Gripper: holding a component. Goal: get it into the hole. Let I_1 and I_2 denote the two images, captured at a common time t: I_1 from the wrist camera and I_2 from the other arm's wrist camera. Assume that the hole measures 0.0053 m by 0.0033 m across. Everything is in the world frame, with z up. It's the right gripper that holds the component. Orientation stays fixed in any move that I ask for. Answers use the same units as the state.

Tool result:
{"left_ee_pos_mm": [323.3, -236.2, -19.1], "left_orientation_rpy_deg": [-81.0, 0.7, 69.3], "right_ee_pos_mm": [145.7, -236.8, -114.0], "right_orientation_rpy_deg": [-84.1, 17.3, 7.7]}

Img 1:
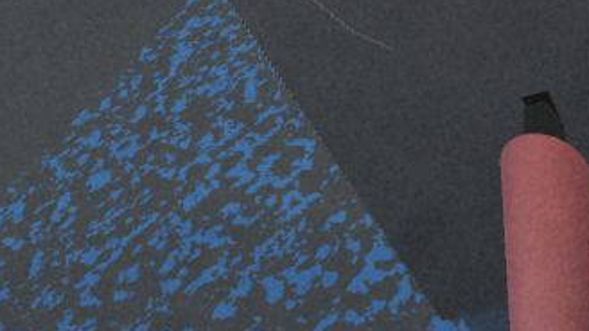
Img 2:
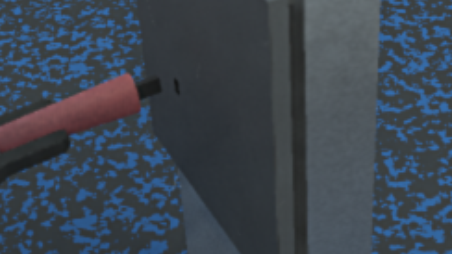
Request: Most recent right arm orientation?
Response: [-84.1, 17.3, 7.7]

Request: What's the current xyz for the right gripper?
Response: [145.7, -236.8, -114.0]
